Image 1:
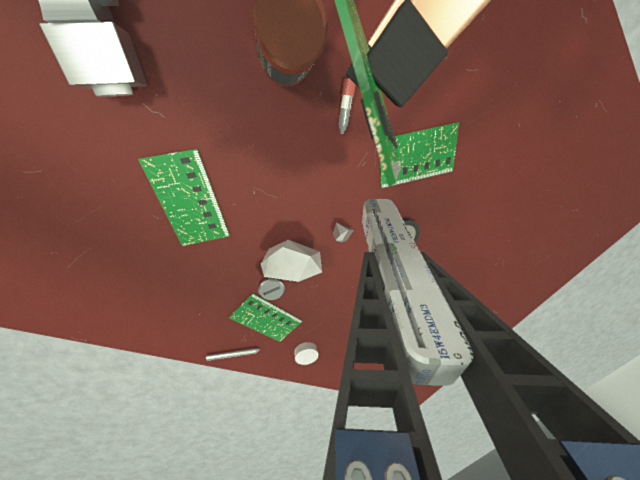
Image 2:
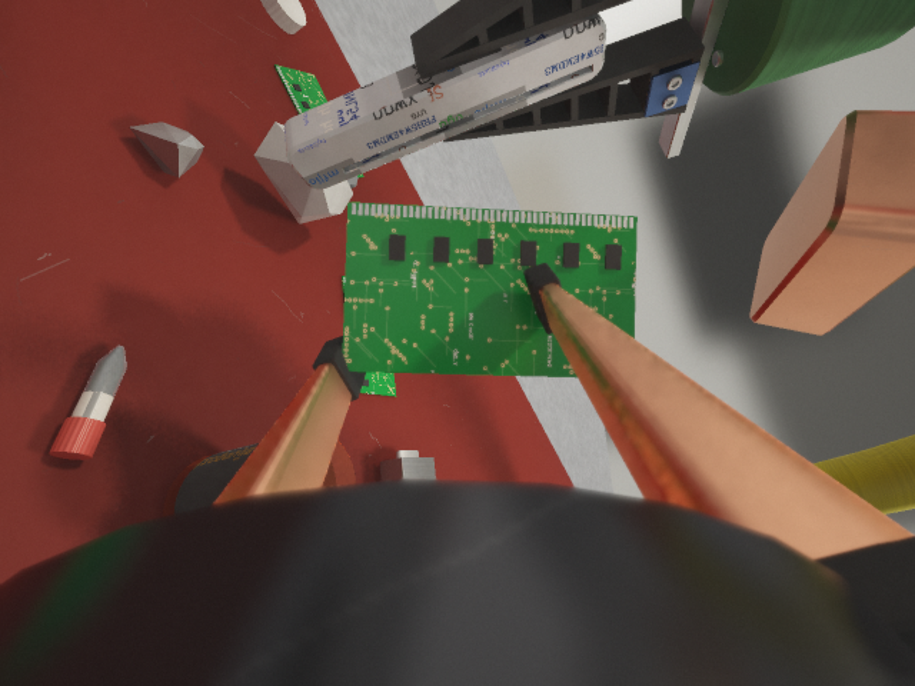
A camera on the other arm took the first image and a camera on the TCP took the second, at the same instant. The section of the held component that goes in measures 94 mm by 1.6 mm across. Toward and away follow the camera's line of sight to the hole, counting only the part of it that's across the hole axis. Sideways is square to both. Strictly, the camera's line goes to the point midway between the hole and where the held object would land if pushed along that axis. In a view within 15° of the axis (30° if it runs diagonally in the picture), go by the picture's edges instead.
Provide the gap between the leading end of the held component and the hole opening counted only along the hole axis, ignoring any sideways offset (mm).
39.5 mm
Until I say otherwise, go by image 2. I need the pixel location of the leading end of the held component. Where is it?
(495, 209)
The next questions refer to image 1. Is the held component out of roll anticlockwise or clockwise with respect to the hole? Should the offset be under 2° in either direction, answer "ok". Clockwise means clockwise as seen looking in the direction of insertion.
clockwise
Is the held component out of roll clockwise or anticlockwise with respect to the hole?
clockwise
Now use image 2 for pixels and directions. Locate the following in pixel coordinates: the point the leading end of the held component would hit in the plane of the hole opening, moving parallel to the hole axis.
(464, 129)
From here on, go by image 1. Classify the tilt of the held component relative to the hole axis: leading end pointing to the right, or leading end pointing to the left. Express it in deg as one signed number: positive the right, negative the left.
25
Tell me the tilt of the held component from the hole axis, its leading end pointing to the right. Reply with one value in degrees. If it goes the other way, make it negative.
25
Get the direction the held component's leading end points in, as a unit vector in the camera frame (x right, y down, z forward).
[0.35, 0.91, 0.22]
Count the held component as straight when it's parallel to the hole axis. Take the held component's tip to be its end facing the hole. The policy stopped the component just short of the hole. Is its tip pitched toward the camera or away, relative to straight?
Its tip is pitched toward the camera.
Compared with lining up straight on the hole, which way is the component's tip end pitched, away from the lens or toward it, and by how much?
Toward the lens, 15°
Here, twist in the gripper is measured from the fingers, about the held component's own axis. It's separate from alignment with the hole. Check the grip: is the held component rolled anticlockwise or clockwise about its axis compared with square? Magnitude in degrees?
clockwise, 11°
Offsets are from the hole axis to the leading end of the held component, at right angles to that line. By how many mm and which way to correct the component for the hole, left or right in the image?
3.0 mm right
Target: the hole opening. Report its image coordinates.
(389, 253)
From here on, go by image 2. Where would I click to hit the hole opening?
(463, 121)
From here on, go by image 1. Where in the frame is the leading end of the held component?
(398, 172)
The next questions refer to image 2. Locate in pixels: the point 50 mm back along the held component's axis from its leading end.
(490, 363)
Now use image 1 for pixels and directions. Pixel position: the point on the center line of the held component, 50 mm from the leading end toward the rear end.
(357, 24)
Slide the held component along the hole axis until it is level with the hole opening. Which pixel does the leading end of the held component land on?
(383, 252)
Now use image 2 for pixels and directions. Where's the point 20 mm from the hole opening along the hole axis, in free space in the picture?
(478, 160)
